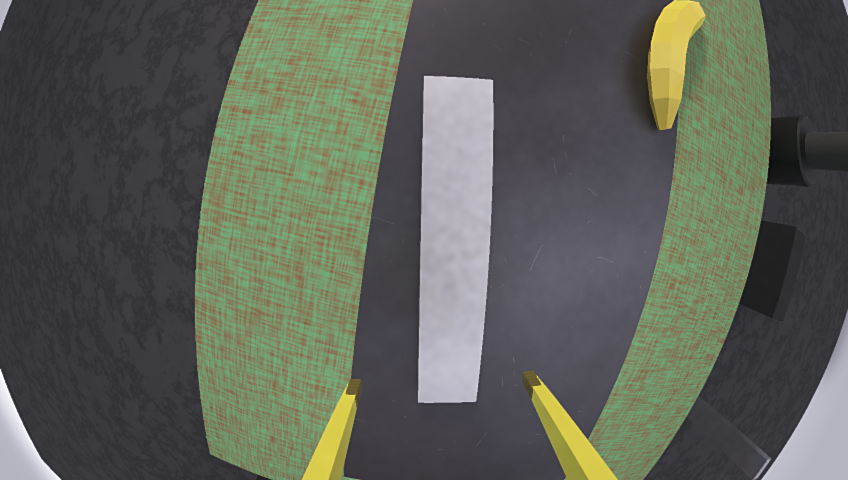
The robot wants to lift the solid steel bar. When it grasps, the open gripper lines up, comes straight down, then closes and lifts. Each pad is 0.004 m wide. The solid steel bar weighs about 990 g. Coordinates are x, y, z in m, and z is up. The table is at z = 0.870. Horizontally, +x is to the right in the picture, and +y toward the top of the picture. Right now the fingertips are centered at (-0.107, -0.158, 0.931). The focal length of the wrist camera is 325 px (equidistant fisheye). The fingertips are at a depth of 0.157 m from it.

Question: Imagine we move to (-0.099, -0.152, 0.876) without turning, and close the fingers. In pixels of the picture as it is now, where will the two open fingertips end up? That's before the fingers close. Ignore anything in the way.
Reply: (386, 330) and (511, 325)

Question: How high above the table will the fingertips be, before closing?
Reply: 0.006 m

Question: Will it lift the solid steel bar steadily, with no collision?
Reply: No
